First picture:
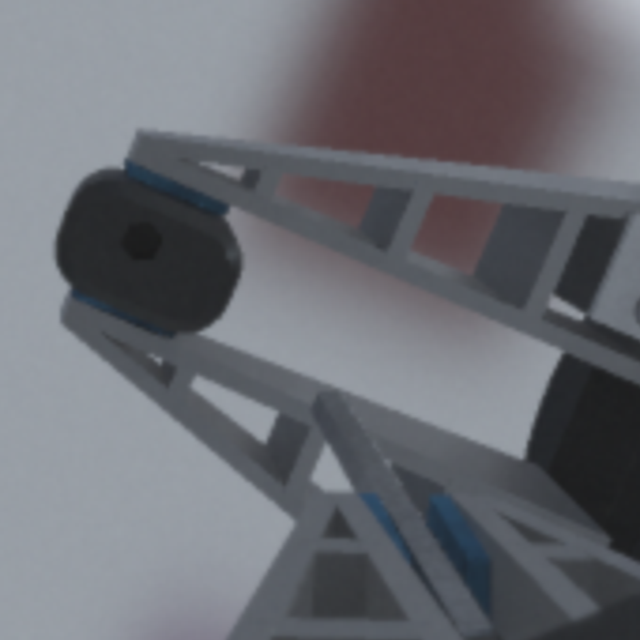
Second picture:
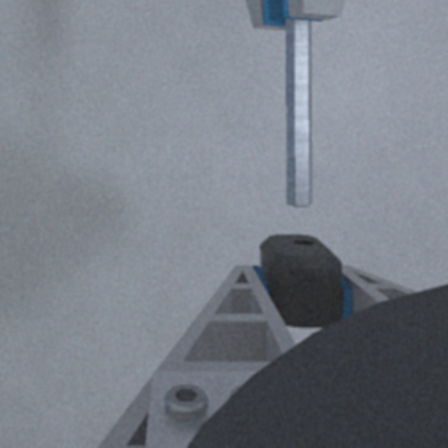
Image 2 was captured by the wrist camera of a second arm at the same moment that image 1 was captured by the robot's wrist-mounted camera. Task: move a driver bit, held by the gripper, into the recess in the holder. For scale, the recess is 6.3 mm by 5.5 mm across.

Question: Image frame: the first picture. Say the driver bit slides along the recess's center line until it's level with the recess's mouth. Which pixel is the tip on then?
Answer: [313, 376]

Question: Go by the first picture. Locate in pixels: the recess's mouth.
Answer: [141, 241]

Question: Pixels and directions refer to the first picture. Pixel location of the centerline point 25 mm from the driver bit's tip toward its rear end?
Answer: [371, 477]

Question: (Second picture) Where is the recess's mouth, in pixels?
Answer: [303, 242]

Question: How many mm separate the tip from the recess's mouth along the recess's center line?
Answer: 15.4 mm

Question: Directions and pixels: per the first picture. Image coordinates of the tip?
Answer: [329, 407]

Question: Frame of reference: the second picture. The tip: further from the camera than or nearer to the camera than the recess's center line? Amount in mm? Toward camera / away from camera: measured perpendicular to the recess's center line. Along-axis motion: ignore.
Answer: 32.0 mm nearer

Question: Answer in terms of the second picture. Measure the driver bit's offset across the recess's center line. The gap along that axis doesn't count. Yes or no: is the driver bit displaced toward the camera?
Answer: Yes

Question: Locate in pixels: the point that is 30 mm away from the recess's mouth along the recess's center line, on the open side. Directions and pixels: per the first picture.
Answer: [144, 283]

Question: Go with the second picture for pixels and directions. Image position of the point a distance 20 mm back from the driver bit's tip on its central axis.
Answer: [298, 108]

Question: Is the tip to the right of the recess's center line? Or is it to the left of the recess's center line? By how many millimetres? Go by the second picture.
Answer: 0.9 mm left

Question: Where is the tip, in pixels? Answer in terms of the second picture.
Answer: [299, 204]

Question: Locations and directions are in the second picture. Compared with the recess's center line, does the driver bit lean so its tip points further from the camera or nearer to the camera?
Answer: further

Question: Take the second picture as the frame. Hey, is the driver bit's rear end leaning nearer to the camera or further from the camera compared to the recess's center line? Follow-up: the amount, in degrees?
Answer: 3° nearer

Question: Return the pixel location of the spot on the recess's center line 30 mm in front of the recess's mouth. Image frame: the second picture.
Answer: [302, 130]

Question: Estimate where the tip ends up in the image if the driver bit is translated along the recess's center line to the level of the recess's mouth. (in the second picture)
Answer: [300, 279]

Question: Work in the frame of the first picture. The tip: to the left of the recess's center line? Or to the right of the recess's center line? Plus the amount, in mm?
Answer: 25.2 mm right

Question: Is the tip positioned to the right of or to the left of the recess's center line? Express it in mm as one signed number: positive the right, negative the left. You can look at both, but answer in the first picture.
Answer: +25.2

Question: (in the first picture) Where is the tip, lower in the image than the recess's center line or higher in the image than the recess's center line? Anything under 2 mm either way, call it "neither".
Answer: lower

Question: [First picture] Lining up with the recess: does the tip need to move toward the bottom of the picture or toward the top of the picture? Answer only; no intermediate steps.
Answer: up
